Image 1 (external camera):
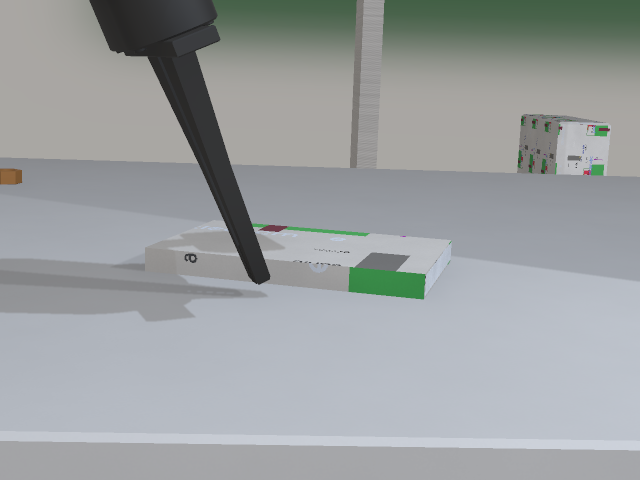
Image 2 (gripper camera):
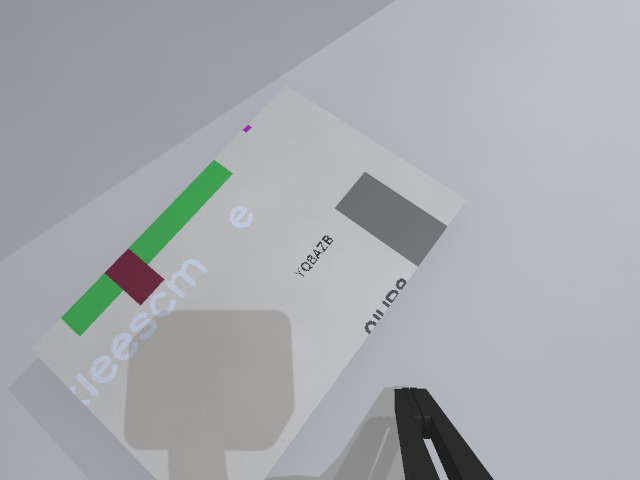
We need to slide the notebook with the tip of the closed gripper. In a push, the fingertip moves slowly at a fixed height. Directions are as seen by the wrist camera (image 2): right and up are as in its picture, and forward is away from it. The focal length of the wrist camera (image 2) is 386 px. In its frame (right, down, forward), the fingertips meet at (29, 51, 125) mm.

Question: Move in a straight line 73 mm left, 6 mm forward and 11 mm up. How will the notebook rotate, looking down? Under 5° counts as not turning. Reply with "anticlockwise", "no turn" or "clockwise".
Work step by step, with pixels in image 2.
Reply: The push goes from (409, 396) to (189, 357).
In image 2, it goes mostly left.
The center of mass is at (261, 275).
The push's line passes below the center of mass.
Pushing left, below the center of mass, turns it clockwise.
Answer: clockwise

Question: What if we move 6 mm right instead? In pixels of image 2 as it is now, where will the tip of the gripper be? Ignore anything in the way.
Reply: (427, 396)
